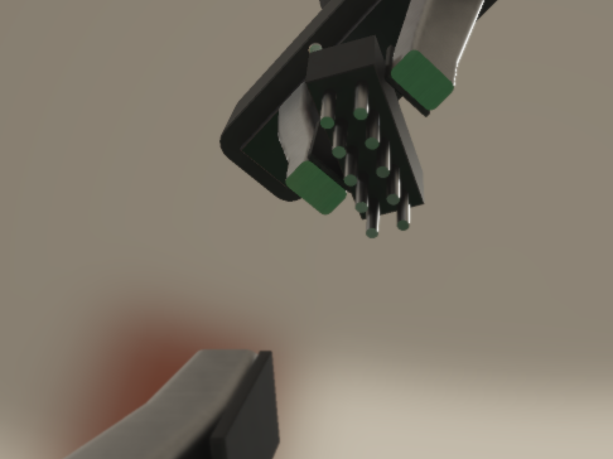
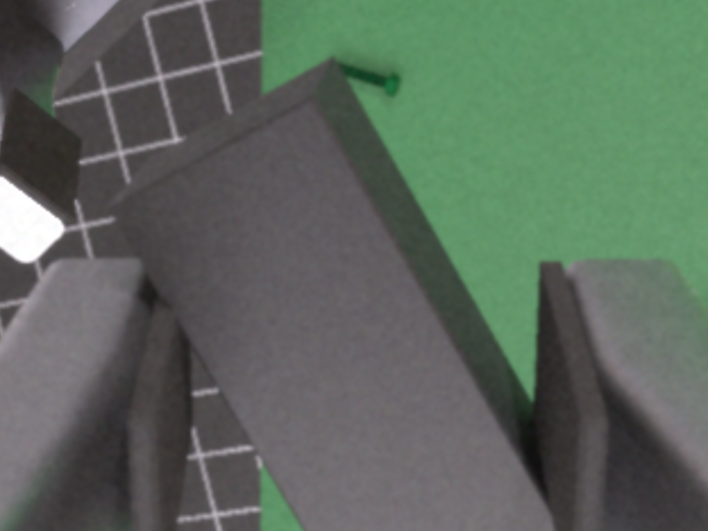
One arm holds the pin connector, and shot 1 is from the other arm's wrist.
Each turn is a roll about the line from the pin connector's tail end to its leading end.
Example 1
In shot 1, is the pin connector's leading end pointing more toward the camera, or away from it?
toward
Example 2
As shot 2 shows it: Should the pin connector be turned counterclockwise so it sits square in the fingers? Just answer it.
no
